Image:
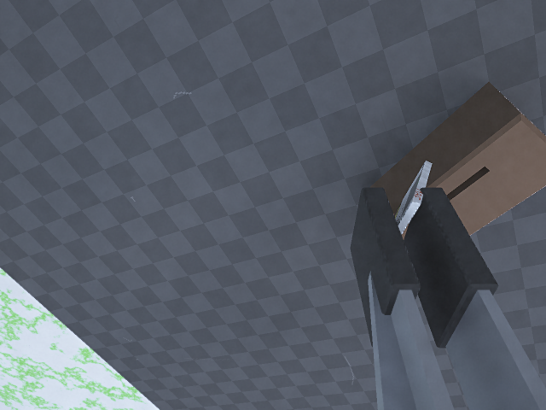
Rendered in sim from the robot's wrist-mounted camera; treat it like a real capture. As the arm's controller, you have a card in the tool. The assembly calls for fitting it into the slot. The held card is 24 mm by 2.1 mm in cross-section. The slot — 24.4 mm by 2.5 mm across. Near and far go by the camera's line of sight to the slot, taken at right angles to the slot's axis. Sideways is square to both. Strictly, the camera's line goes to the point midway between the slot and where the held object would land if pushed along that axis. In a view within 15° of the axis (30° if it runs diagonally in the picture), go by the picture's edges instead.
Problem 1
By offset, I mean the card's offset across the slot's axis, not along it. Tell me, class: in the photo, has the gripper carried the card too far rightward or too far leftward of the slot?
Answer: It has carried it too far leftward.

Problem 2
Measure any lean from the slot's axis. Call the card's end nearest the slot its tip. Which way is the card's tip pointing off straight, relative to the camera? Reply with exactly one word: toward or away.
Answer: away

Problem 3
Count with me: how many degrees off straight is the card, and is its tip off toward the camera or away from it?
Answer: 15.6 degrees, away from the camera.

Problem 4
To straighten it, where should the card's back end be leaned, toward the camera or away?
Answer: It should be leaned away from the camera.

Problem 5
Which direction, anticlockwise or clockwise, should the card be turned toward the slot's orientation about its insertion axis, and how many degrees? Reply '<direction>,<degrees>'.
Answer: clockwise,20.3

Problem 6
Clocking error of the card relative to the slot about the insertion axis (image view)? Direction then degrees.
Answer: CCW 20.3 deg

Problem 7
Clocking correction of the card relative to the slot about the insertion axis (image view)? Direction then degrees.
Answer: CW 20.3 deg

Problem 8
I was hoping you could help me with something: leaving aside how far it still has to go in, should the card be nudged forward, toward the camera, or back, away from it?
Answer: back

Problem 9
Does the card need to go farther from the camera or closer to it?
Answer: Farther from the camera, by 8 mm.

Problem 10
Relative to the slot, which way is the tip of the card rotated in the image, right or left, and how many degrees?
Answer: Right, 11.0 degrees

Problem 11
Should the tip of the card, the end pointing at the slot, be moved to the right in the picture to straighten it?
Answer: No

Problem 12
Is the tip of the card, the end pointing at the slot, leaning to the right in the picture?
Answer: Yes

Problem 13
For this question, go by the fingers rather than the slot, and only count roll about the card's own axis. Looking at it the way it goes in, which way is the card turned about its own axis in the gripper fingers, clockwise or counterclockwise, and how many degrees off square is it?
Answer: 18.1° clockwise
